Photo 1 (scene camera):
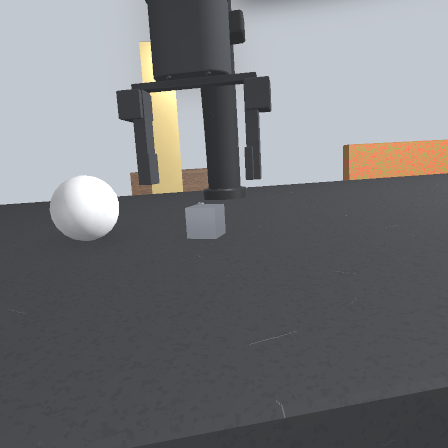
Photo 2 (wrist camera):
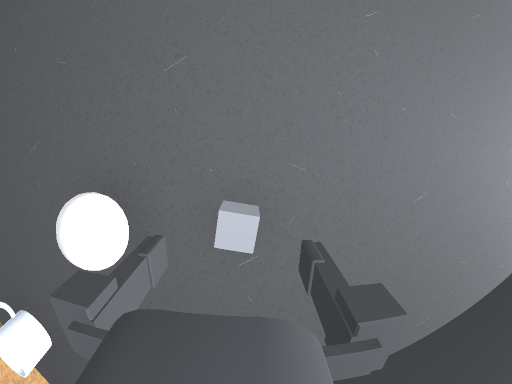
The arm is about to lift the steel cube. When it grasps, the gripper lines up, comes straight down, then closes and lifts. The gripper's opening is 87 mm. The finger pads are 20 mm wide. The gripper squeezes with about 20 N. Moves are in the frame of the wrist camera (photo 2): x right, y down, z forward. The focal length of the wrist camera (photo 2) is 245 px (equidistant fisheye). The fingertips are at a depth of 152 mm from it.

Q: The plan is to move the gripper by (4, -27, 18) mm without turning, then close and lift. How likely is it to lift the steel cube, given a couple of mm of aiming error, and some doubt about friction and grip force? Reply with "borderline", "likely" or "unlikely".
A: borderline

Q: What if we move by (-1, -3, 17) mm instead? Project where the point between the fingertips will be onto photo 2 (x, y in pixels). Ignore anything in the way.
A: (233, 245)

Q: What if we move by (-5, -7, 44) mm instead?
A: (231, 232)

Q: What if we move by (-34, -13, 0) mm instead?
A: (180, 233)
